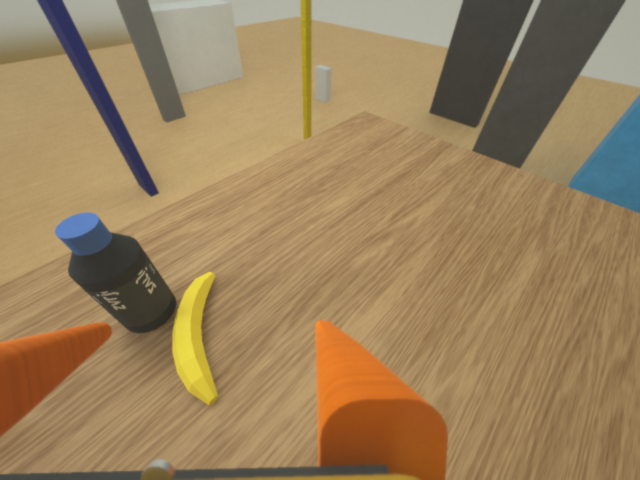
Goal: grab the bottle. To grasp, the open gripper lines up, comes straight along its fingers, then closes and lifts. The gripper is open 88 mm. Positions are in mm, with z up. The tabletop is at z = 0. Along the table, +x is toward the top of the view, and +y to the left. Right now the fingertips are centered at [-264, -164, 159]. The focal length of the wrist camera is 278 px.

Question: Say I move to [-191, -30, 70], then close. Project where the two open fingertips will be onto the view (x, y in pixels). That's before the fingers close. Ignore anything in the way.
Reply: [50, 292] and [156, 292]

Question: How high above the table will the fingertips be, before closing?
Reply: 70 mm

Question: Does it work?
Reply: No
